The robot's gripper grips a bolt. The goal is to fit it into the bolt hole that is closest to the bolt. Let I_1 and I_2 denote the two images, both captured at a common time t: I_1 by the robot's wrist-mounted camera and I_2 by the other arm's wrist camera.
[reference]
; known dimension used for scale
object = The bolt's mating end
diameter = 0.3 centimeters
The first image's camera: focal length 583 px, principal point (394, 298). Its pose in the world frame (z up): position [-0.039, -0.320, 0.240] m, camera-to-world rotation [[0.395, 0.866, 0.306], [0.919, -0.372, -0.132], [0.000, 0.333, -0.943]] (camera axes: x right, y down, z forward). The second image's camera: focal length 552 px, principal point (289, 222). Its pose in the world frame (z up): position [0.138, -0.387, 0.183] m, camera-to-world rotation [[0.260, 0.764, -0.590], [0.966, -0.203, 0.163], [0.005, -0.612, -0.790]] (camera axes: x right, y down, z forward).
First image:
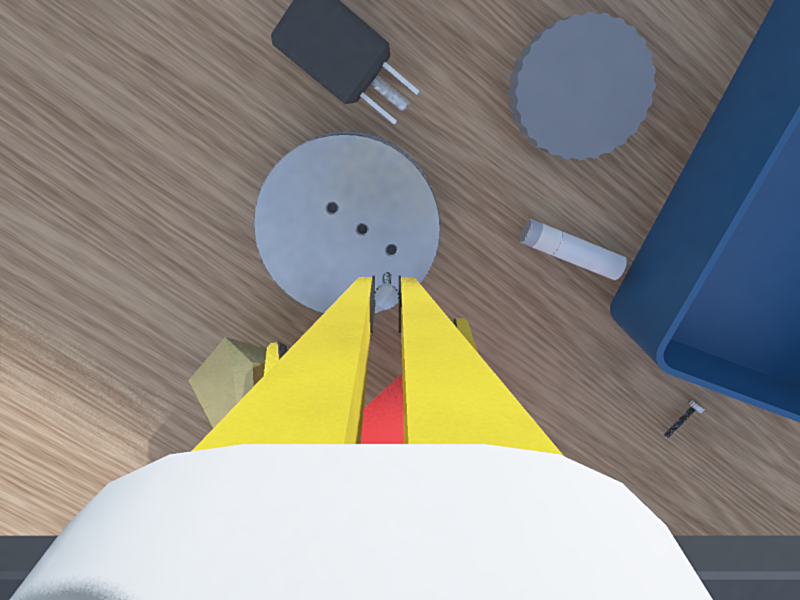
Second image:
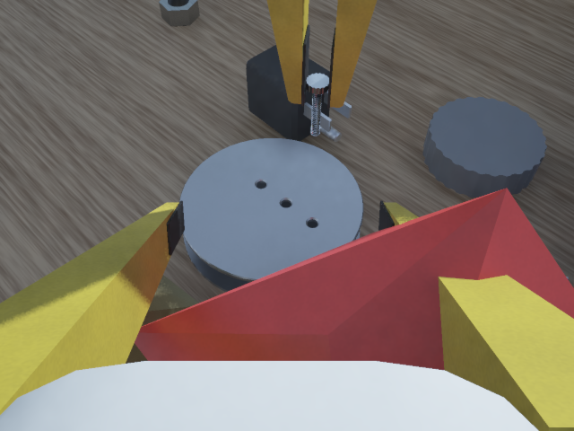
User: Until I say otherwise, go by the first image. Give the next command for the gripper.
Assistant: Shift the bolt 0.0011 m to the right and 0.0029 m toward the bottom of the picture. Then guide it straight in.
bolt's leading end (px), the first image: (387, 275)
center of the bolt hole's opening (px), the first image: (391, 250)
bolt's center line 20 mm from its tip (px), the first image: (386, 296)
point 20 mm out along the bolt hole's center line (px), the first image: (391, 264)
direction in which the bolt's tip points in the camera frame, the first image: [0.00, -0.33, 0.94]
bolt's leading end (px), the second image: (315, 133)
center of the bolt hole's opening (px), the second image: (312, 222)
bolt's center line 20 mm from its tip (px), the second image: (317, 83)
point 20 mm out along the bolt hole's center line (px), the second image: (314, 188)
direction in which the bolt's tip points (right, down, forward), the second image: [0.00, 0.61, 0.79]
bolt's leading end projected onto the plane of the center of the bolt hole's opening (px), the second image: (310, 216)
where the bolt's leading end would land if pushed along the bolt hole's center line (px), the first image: (388, 243)
